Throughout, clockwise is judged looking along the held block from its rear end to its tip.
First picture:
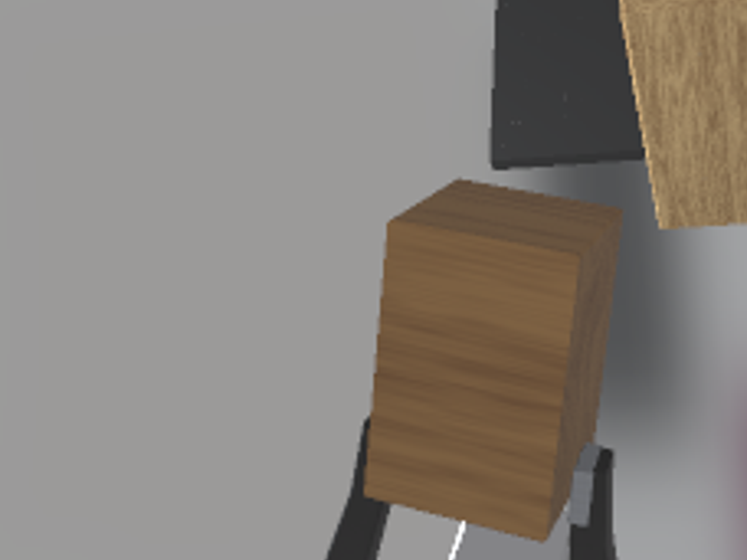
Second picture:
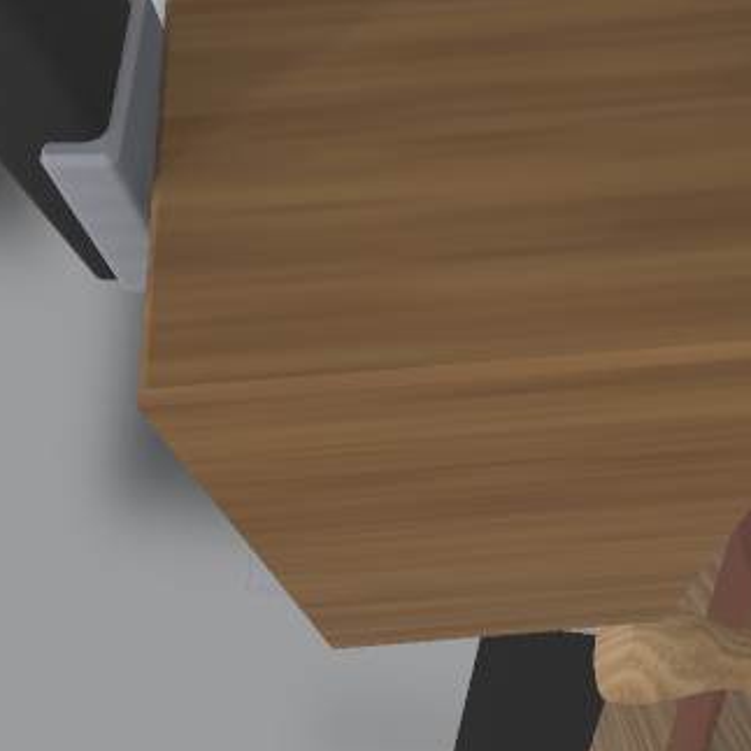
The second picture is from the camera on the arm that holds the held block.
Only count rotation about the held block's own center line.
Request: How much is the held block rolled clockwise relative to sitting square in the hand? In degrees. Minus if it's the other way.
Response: -4
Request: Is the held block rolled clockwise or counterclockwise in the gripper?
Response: Counterclockwise
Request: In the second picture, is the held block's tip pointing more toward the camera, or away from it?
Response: Away
